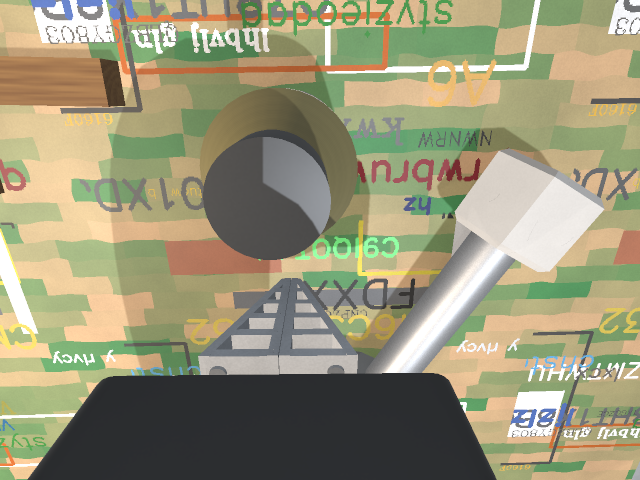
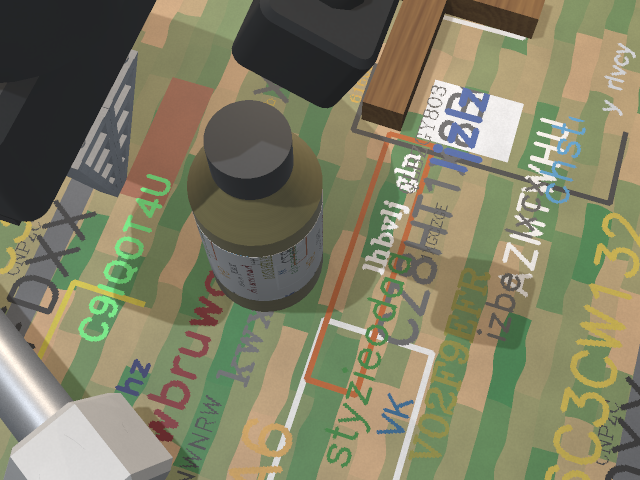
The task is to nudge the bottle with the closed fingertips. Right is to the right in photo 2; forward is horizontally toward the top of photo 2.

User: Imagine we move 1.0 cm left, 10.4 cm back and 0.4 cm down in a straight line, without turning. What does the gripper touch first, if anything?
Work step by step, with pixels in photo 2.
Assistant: Path of the gripper's tip: [113, 185] to [64, 444]
Height above the table: 2.6 cm to 2.3 cm
After 8.1 cm, a finger hits the dumbbell at [57, 387].
Answer: The dumbbell
